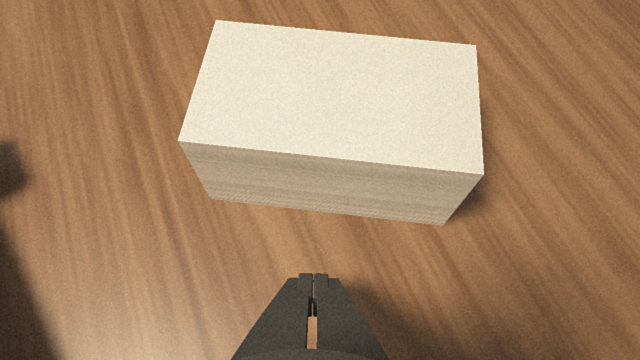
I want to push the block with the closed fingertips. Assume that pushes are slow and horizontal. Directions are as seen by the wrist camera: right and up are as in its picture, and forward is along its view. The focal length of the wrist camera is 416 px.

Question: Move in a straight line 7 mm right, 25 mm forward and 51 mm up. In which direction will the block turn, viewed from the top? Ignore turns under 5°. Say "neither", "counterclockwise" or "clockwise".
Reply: neither
